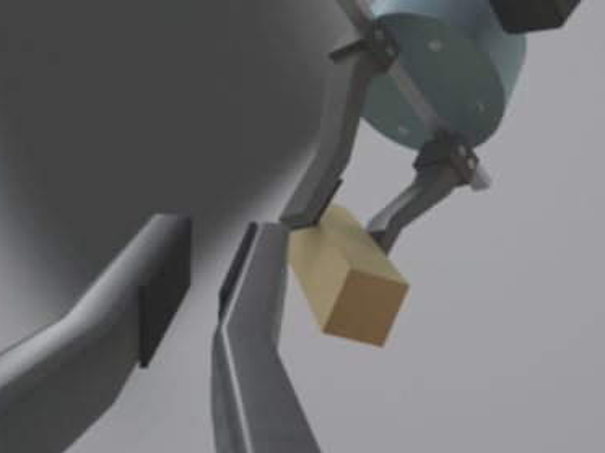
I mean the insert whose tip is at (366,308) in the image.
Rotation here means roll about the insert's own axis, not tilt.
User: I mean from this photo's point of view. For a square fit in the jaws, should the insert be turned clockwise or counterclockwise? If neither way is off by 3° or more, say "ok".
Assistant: Clockwise
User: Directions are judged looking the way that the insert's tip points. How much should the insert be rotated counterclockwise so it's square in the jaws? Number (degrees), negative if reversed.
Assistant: 29
